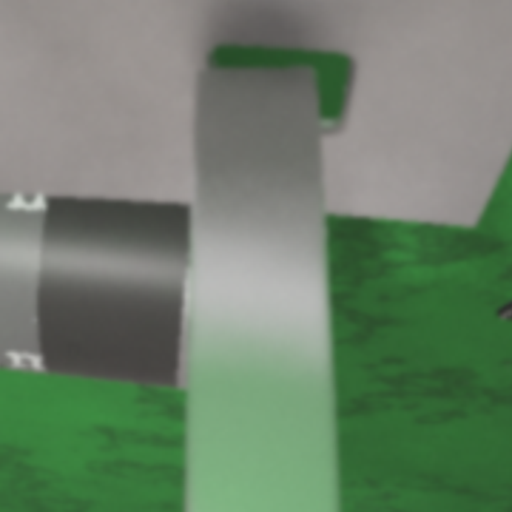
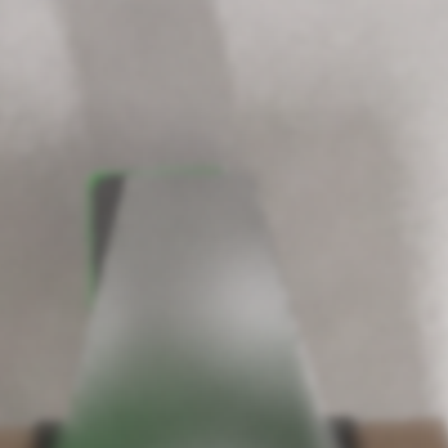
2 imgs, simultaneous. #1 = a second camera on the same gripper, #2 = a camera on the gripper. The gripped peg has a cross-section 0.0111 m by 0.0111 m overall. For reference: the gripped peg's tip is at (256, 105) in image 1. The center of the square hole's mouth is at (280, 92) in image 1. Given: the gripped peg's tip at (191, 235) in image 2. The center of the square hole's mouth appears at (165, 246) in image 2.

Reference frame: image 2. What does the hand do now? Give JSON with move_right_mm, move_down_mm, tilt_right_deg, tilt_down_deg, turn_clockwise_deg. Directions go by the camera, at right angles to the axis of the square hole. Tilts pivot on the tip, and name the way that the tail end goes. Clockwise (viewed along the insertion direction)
{"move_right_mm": -2.2, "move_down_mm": 1.1, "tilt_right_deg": 6, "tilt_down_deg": -3, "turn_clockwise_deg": 0}
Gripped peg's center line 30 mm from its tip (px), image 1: (261, 403)
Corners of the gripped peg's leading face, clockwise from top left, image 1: (195, 69), (317, 67), (311, 137), (202, 139)
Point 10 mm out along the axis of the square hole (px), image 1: (272, 181)
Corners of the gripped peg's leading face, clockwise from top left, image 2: (125, 174), (254, 171), (255, 295), (128, 297)
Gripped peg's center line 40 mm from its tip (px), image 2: (194, 387)
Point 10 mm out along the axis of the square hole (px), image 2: (175, 268)
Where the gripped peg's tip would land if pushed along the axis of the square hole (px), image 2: (190, 233)
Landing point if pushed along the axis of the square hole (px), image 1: (257, 97)
